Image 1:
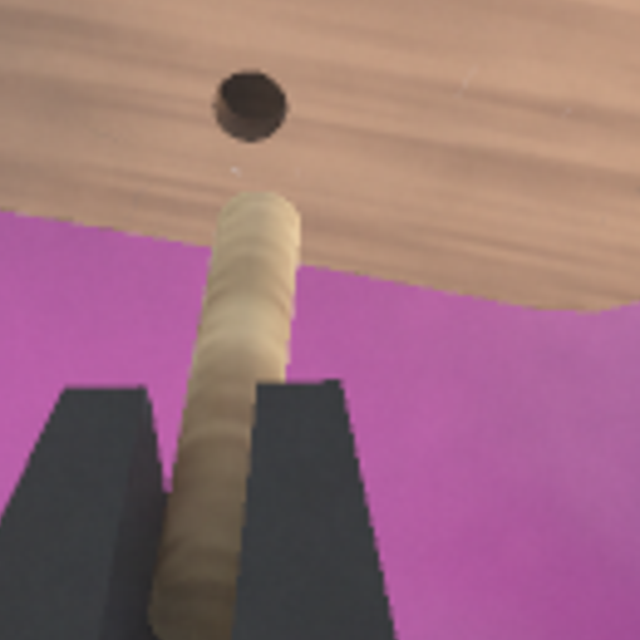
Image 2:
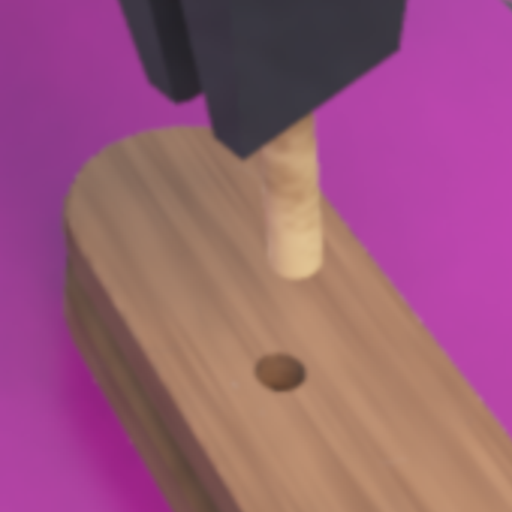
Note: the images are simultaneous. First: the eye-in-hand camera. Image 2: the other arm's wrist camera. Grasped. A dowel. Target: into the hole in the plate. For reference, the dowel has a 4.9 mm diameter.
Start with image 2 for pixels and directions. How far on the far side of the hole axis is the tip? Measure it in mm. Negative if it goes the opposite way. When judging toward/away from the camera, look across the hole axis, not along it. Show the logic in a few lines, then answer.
Image 2: tip at [295, 257], hole at [280, 372]
Image 1: tip at [259, 226], hole at [249, 106]
Let g be the gap along the axis, d the offset away from image 2's camera, and s the offset to the right in image 2
s ≈ 0.0 mm
In image 2 it looks 10.4 mm out along the axis: 0.69 g + 0.73 d = 10.4
In image 1 it looks 2.4 mm across the axis (right is positive): -0.88 d + 0.47 s = 2.4
Solving: g = 18.0 mm, d = -2.7 mm
Answer: -2.7

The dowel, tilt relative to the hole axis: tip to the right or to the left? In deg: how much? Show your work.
Tip at [295, 257]
10 mm back along its center line: [290, 183]
If it were straight, that would be at [306, 174]
The difference has a component of 15.5 px to the left
At about 11.5 px/mm, that's 15.5 / 11.5 = 1.3 mm
Its tail end leans asin(1.3 / 10) = 7° that way, so its tip points to the right
Answer: right, 7°

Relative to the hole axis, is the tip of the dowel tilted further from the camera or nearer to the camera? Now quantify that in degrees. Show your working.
If it were straight, the dowel would be seen about 47° from end-on
It's seen about 40° from end-on
Its tail end leans 47 - 40 = 7° nearer to the camera, so its tip points further from the camera
Answer: further, 7°
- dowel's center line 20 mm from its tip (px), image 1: [228, 445]
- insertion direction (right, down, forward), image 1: [0.00, -0.48, 0.88]
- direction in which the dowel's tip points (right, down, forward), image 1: [0.01, -0.63, 0.77]
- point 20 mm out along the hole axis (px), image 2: [300, 220]
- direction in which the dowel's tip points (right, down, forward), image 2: [0.09, 0.70, 0.71]
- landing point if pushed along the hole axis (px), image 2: [278, 392]
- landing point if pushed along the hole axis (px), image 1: [279, 132]

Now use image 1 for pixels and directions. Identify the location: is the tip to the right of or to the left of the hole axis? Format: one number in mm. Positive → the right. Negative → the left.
2.4

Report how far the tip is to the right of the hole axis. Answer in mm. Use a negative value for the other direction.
2.4
